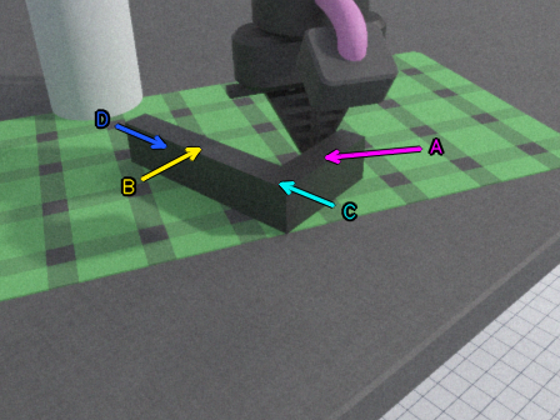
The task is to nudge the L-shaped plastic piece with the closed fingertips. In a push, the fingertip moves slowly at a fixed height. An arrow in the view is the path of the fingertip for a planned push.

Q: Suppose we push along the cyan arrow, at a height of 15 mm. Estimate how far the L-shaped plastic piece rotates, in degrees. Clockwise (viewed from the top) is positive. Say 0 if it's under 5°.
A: 0
